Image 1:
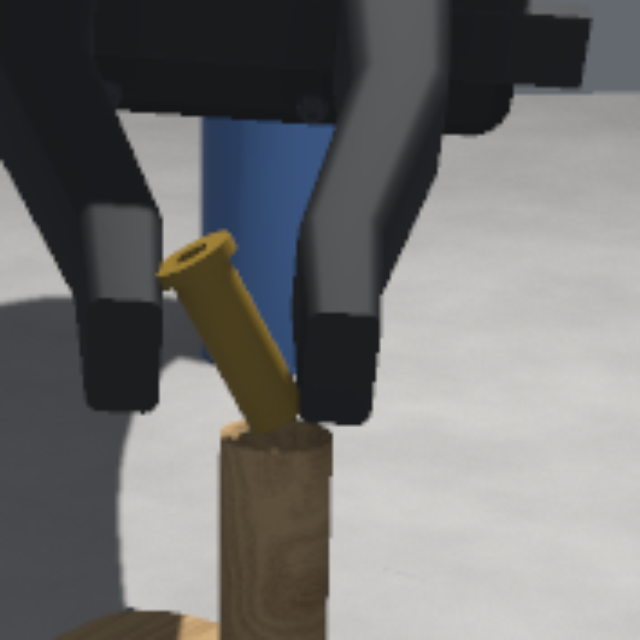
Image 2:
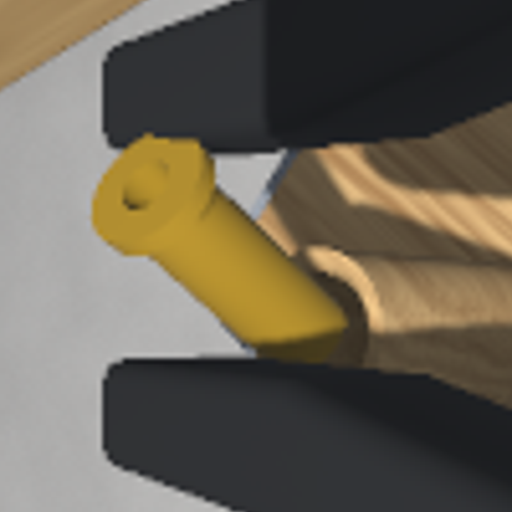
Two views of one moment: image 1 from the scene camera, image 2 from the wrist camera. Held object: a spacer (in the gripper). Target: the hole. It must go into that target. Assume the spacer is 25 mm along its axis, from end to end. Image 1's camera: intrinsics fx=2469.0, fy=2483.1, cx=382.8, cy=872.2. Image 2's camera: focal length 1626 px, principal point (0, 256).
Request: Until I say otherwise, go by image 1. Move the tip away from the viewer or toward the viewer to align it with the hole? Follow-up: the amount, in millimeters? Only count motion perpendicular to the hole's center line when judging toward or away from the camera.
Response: Toward, 0.6 mm
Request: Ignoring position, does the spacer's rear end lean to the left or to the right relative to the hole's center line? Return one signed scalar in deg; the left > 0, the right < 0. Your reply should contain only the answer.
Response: 29
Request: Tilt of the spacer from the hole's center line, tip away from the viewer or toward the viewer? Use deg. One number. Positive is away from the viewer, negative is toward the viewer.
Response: 1
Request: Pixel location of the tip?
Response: (279, 417)
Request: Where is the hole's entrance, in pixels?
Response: (276, 434)
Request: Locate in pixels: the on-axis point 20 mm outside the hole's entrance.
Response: (279, 285)
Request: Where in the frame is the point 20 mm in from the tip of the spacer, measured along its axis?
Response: (207, 285)
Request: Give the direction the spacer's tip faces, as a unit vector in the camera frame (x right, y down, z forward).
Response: [0.45, 0.78, 0.44]
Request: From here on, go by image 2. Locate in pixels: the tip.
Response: (304, 333)
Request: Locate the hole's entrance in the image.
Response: (314, 330)
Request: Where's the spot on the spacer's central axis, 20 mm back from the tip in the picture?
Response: (177, 215)
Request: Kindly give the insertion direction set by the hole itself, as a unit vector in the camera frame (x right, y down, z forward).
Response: [0.76, 0.05, 0.65]
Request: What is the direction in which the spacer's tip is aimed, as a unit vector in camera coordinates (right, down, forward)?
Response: [0.64, 0.52, 0.56]
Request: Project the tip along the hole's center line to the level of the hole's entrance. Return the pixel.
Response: (319, 334)
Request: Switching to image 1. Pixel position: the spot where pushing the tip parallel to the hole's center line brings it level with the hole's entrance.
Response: (278, 433)
